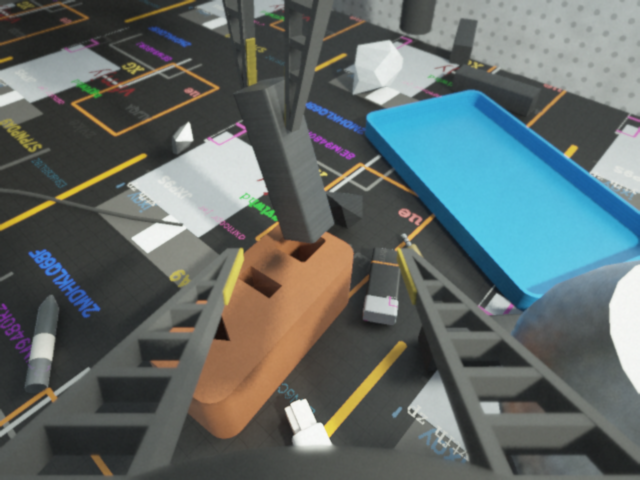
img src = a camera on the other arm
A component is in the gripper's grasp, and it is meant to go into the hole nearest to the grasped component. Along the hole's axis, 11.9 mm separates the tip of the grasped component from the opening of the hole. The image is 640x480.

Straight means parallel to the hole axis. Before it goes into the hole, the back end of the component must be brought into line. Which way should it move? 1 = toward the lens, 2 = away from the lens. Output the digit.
1

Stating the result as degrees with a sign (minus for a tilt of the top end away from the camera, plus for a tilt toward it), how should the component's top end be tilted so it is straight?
+18°

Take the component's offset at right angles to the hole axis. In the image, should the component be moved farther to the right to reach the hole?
No

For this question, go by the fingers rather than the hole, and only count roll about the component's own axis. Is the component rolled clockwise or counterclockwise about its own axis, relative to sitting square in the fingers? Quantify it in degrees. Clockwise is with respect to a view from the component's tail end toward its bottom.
counterclockwise, 17 degrees

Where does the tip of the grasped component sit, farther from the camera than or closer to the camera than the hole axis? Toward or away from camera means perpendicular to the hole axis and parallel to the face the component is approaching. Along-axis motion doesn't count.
closer

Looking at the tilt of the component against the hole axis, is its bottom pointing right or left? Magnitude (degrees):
right, 15 degrees

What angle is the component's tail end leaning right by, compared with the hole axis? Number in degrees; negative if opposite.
-15

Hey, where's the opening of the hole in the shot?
[300, 242]

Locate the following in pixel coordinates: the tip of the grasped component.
[309, 231]

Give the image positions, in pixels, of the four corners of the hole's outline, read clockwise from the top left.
[272, 245], [297, 223], [327, 240], [303, 263]

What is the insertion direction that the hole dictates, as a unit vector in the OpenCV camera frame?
[-0.01, 0.68, 0.73]

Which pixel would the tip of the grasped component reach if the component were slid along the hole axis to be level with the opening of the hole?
[309, 244]

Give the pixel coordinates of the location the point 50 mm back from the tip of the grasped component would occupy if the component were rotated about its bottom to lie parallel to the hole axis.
[308, 160]

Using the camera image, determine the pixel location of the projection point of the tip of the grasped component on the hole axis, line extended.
[299, 229]
